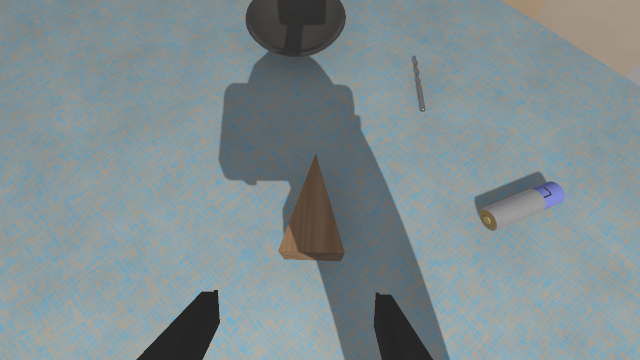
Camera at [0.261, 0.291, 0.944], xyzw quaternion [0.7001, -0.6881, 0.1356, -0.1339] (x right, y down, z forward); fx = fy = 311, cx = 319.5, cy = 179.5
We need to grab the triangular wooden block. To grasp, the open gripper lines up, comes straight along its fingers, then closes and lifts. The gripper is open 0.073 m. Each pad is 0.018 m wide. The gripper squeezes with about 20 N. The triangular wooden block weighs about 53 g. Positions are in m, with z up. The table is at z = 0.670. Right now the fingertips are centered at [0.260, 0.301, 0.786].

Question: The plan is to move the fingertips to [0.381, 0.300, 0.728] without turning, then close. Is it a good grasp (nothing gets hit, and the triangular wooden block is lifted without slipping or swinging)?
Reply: No

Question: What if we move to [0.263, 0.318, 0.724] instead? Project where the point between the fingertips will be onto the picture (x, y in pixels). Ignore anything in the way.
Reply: [277, 301]

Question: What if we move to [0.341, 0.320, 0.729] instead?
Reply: [280, 187]

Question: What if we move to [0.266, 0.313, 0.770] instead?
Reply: [275, 293]

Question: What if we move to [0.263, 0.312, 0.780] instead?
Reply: [275, 298]

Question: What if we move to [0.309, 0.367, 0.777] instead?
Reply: [182, 209]

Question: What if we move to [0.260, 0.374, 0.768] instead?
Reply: [160, 305]

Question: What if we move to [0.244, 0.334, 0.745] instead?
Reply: [242, 336]

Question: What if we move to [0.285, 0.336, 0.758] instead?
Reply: [242, 258]
